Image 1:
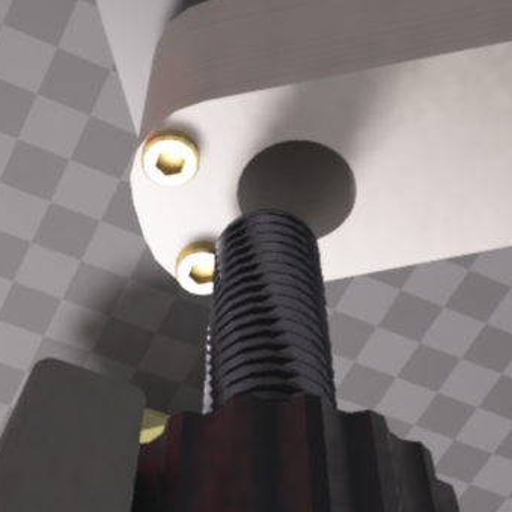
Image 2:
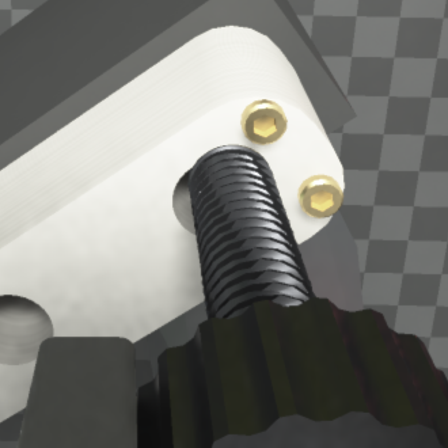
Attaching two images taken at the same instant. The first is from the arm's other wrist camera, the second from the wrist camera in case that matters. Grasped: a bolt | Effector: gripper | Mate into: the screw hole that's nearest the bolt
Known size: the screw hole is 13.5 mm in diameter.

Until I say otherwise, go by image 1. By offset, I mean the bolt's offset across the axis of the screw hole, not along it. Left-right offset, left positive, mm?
3.7 mm

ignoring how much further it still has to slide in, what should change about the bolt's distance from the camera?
make it closer

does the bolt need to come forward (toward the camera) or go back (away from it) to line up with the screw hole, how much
forward, 4.8 mm

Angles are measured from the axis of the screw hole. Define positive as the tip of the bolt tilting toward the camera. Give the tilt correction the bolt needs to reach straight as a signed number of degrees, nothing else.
2
